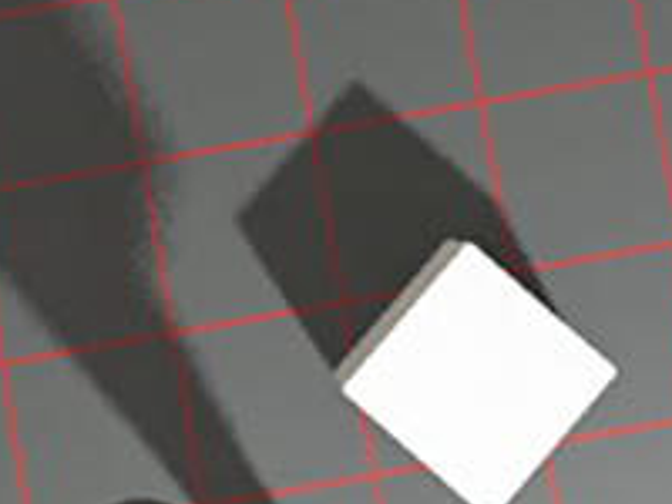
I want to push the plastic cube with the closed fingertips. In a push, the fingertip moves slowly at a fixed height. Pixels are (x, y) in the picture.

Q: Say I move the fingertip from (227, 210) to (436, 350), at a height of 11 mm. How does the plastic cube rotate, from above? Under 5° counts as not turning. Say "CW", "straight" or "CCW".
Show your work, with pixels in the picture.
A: In the picture, it goes mostly right.
The center of mass is at (468, 372). Projected to the push's height, it's at (463, 368).
The push's line passes through the center of mass.
Pushing right, through the center of mass, slides it with almost no turn.
Answer: straight
